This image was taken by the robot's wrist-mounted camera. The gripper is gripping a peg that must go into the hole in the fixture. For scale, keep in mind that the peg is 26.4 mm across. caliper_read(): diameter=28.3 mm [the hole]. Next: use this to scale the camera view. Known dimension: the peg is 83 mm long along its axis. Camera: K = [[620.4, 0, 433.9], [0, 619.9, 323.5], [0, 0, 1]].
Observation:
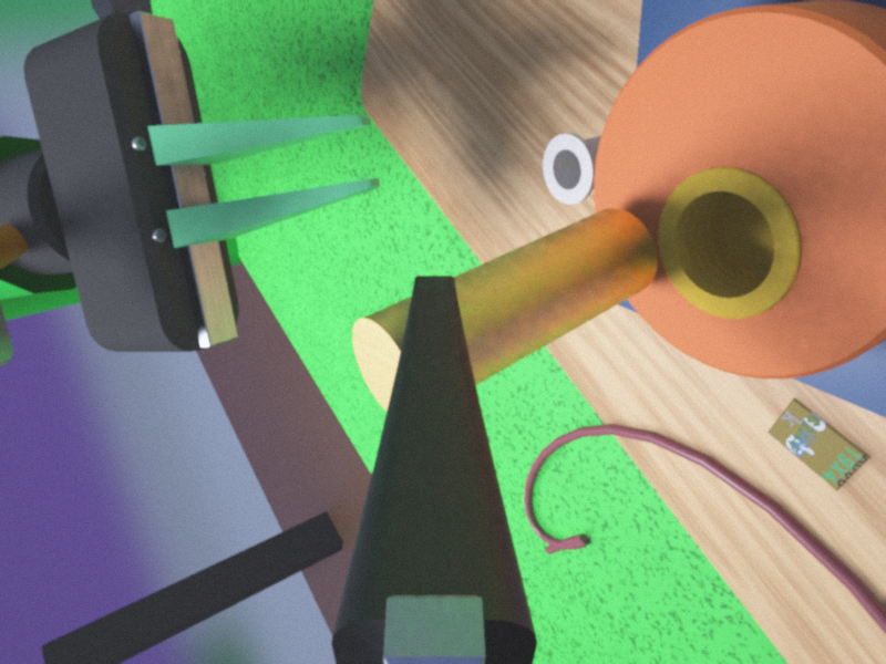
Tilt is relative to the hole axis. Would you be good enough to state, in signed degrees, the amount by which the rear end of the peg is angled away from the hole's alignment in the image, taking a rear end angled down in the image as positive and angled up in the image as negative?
+6°

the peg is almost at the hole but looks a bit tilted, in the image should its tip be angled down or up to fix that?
its tip should be angled down.

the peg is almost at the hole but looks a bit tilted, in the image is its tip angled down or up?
its tip is angled up.

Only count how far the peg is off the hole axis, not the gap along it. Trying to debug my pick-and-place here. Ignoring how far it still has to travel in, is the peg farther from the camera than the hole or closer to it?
Farther

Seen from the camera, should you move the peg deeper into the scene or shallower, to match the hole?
Shallower
